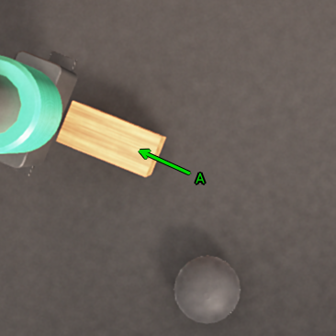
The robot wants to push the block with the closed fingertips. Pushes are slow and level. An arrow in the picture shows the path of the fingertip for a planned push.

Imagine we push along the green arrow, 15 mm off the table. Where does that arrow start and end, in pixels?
From (188, 173) to (140, 151)

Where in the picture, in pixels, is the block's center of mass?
(113, 139)

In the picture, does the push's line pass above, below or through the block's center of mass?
Through it

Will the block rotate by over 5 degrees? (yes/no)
no
